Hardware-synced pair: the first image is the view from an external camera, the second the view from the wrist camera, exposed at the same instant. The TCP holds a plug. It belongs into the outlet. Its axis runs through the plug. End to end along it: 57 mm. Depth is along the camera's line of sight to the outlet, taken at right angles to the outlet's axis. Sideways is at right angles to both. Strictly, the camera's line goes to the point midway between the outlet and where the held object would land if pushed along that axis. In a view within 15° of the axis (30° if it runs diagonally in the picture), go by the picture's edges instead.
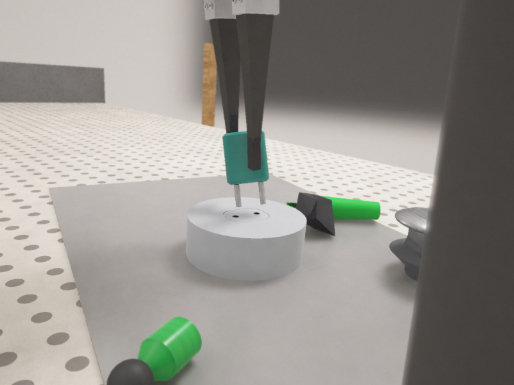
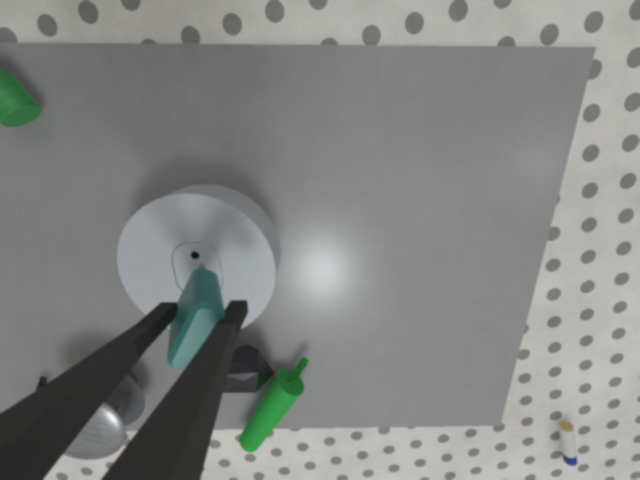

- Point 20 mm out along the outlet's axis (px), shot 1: [248, 190]
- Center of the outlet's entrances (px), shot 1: [246, 214]
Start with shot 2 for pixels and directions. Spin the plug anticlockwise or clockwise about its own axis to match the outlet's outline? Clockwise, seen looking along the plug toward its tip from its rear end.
Anticlockwise
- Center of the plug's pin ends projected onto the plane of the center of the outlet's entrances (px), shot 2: [198, 275]
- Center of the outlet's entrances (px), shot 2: [197, 270]
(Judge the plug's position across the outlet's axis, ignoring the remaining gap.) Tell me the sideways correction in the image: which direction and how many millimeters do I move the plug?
Left, 2.6 mm
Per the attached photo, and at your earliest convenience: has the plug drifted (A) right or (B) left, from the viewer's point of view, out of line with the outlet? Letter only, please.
A
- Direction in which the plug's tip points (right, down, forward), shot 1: [0.11, 0.99, -0.02]
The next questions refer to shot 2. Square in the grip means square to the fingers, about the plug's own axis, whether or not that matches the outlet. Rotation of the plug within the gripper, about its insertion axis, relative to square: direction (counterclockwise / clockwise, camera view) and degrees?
clockwise, 32°
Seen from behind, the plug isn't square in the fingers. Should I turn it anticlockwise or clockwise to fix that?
anticlockwise
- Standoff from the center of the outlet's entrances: 7.0 mm
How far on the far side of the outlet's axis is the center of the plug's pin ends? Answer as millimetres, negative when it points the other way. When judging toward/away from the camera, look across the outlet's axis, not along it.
2.7
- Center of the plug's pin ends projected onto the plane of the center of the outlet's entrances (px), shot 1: [250, 214]
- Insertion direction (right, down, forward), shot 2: [-0.02, -0.33, 0.94]
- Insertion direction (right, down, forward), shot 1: [-0.07, 0.96, 0.28]
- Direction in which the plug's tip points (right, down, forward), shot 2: [-0.36, -0.31, 0.88]
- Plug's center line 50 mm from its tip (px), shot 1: [244, 141]
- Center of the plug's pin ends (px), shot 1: [251, 205]
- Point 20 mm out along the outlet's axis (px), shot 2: [184, 285]
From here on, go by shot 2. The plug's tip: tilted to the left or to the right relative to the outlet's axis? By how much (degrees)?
Left, 15°
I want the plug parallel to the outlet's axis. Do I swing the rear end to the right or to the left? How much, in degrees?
Left, 15°
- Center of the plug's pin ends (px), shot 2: [194, 281]
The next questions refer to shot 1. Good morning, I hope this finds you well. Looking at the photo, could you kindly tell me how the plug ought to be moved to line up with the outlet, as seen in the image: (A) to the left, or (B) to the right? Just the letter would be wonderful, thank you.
A
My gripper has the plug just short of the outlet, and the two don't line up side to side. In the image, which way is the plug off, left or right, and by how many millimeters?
Right, 3.1 mm
